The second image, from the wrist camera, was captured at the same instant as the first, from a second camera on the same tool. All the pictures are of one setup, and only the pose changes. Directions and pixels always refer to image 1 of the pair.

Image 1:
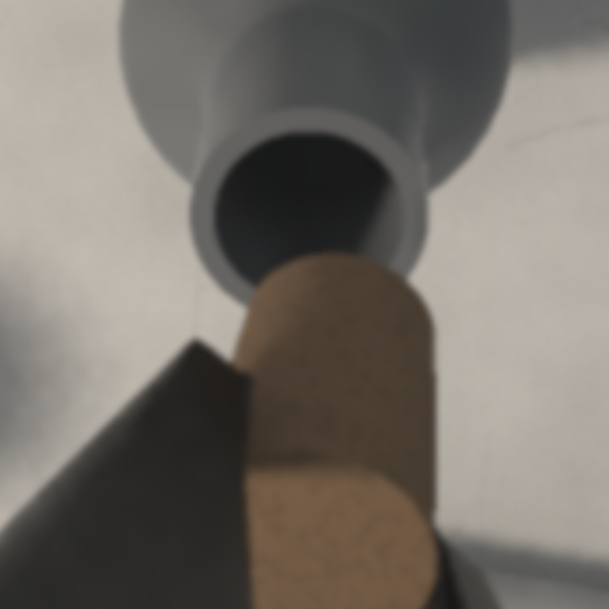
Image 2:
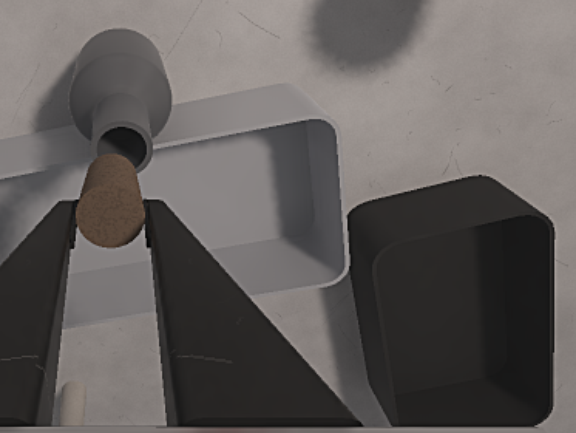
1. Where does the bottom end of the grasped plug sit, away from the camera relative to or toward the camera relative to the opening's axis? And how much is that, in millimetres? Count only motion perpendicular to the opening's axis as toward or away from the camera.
away, 2 mm

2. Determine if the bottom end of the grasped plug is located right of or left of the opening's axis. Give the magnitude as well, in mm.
right, 3 mm
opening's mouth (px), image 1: (308, 218)
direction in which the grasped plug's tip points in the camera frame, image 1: [0.11, -0.44, 0.89]

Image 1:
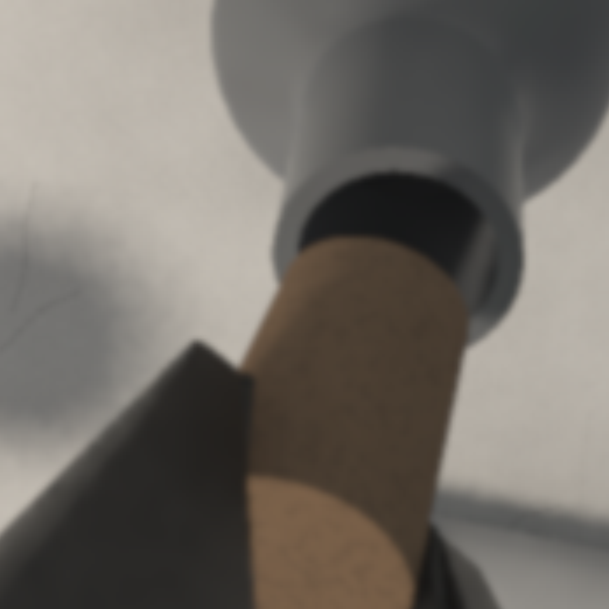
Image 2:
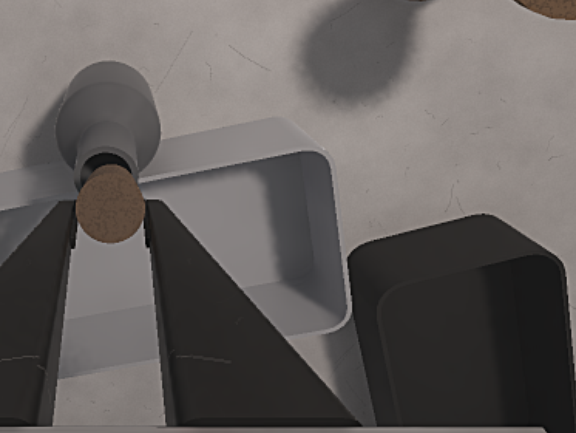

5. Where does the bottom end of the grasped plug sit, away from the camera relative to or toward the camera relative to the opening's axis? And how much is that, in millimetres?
toward, 1 mm

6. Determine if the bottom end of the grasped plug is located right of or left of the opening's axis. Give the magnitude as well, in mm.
left, 2 mm
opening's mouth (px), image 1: (397, 259)
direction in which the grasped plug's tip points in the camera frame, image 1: [0.26, -0.57, 0.78]

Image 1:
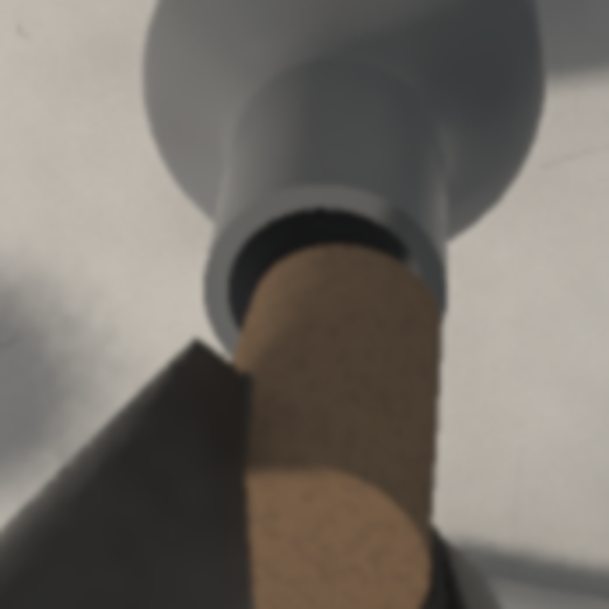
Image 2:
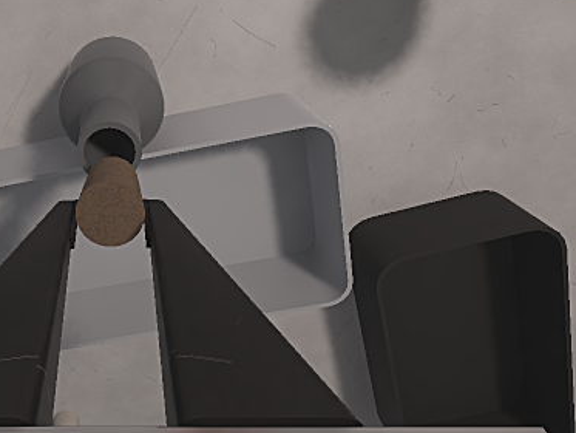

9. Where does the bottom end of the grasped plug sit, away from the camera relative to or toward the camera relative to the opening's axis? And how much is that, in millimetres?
toward, 5 mm

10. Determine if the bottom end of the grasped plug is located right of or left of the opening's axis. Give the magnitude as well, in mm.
right, 2 mm
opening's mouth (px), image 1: (325, 294)
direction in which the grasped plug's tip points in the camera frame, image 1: [0.14, -0.50, 0.86]

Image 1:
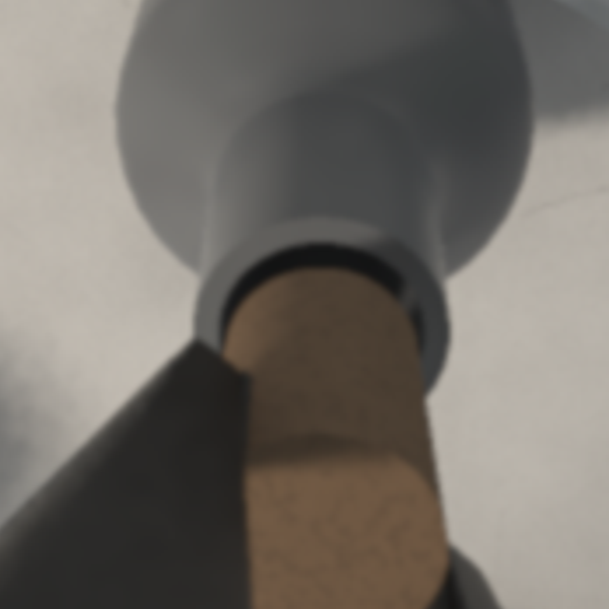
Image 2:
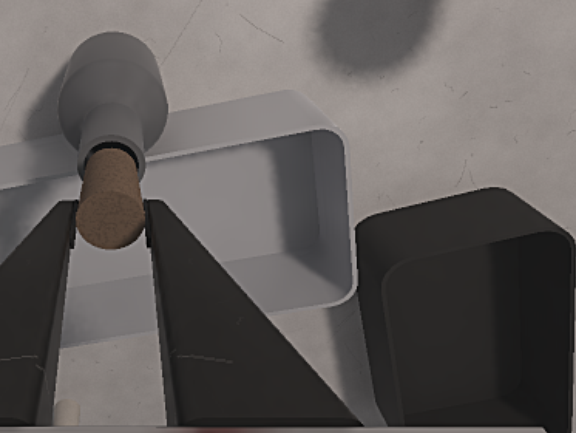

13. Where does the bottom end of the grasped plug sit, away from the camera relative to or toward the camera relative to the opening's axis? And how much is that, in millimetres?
0 mm

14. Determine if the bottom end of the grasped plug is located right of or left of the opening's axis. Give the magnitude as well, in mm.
0 mm
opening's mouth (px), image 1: (321, 334)
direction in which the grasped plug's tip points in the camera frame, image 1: [0.01, -0.35, 0.94]

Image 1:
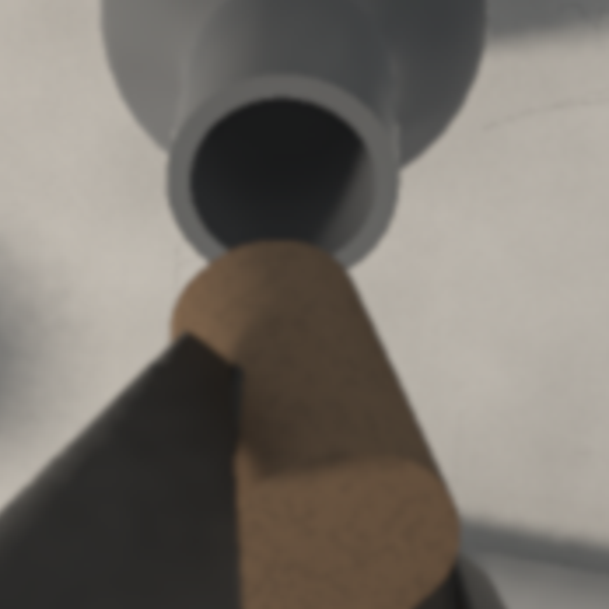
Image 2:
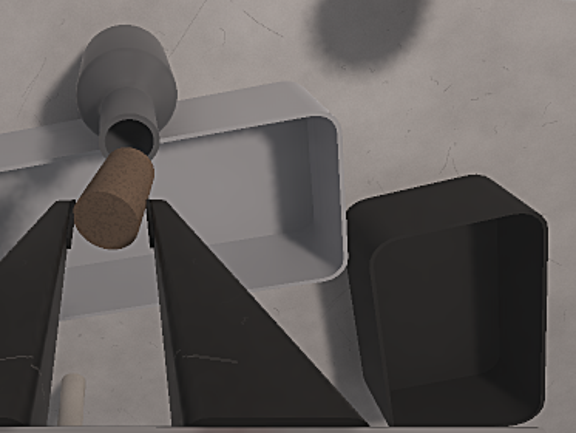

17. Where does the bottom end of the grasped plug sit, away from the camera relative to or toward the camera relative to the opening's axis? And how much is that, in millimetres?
away, 2 mm

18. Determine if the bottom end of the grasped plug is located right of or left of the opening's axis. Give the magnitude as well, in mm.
left, 1 mm
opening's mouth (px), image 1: (282, 183)
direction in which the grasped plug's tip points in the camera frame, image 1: [-0.21, -0.49, 0.85]
